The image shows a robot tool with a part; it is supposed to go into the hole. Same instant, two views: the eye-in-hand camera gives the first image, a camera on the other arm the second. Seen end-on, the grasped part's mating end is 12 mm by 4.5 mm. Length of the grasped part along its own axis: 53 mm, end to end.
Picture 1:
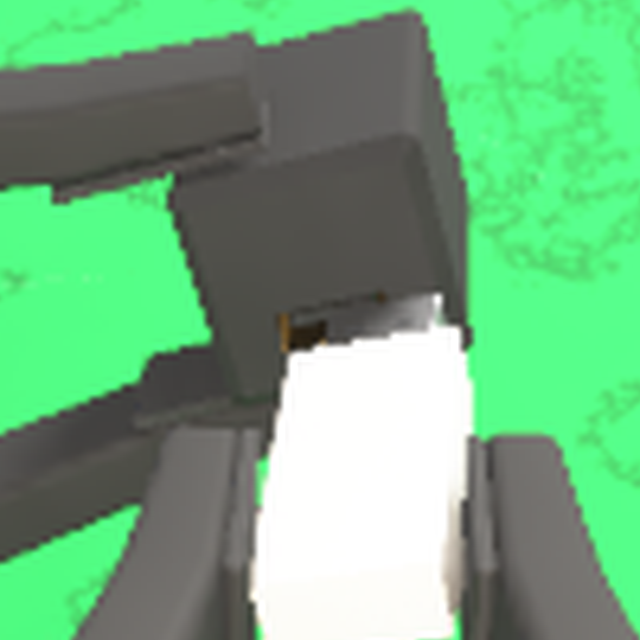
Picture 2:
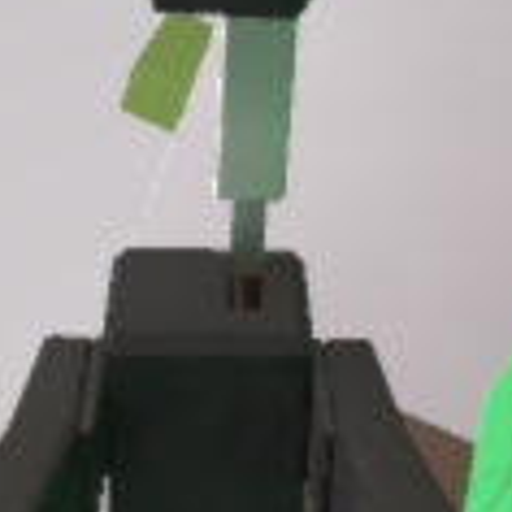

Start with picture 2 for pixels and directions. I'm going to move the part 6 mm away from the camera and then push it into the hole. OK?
No. That move goes the wrong way. Tilt the part's rear end 2° away from the camera, pivoting on its tip. Twist it 3° counterclockwise, as seen from its rear end. Shift the part 6 mm toward the camera. Then slide it straight in.
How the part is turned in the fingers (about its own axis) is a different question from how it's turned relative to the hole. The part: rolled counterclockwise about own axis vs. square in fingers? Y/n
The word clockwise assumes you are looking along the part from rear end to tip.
Yes
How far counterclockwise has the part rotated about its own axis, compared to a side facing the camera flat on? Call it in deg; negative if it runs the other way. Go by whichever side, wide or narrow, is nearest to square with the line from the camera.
0
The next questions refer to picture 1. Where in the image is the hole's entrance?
x=335, y=322
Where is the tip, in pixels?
x=387, y=320
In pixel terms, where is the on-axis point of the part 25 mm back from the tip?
x=373, y=440
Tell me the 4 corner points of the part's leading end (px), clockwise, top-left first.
x=328, y=311, x=438, y=292, x=446, y=329, x=337, y=347
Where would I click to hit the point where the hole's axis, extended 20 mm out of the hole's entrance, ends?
x=326, y=410
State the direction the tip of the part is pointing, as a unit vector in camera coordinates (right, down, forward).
[0.09, -0.57, 0.81]
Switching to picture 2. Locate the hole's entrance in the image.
x=245, y=287
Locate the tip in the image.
x=246, y=254
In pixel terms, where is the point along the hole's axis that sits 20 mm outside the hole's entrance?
x=249, y=144
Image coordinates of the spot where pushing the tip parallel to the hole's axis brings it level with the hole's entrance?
x=246, y=267
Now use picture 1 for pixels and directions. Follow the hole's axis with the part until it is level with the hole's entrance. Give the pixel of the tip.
x=388, y=312
